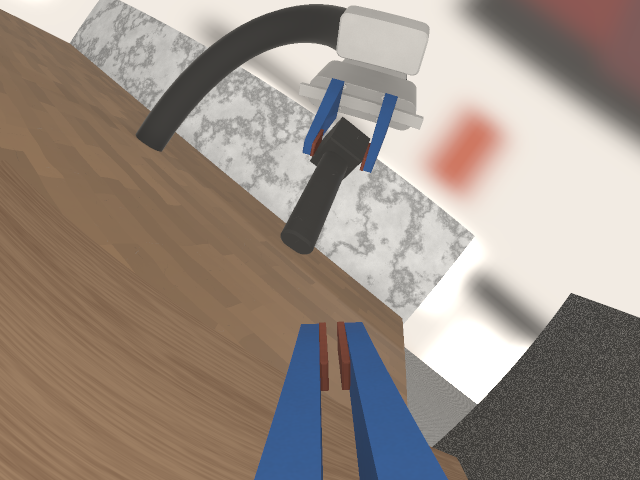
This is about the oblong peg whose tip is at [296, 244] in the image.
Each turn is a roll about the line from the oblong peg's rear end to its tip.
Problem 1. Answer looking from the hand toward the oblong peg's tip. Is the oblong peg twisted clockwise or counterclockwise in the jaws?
counterclockwise
